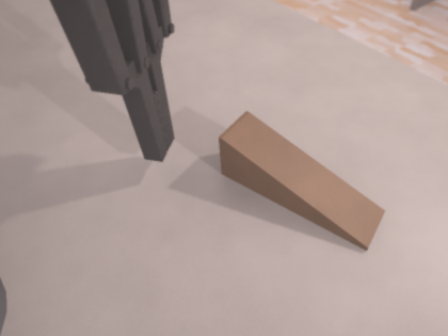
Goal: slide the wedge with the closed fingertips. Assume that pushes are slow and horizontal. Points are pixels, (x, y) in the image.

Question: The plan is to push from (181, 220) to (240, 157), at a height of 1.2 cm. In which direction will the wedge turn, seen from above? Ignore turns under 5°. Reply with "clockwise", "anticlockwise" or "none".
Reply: clockwise
